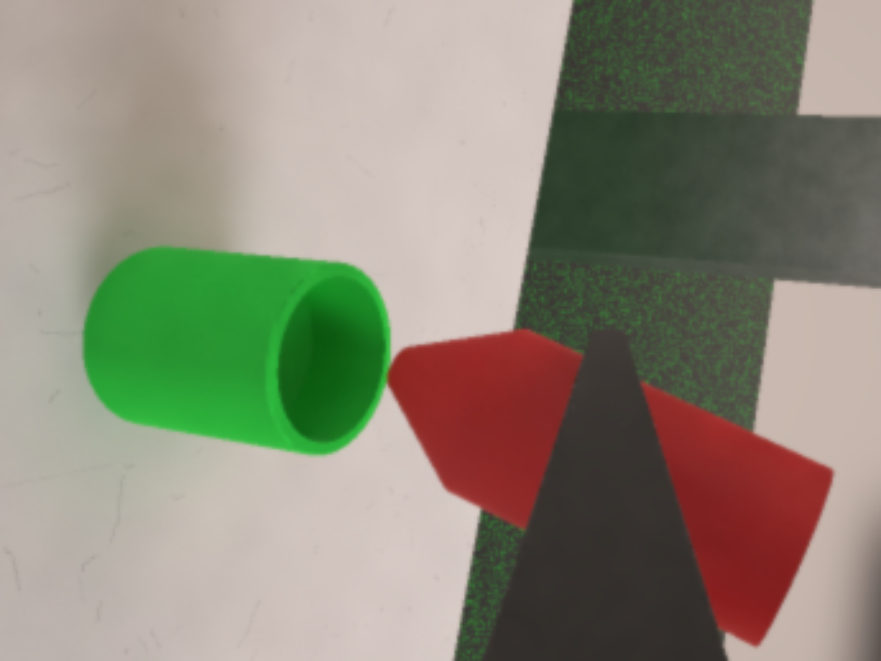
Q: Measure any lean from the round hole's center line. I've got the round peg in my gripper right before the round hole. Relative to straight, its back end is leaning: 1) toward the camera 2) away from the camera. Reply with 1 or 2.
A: 2
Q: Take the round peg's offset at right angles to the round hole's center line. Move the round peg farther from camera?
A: Yes
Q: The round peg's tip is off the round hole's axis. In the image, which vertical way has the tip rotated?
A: Up
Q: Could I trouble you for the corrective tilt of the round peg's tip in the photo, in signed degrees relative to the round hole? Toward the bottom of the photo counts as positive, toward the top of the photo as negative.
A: +17°
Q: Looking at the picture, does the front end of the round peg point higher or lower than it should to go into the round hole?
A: higher
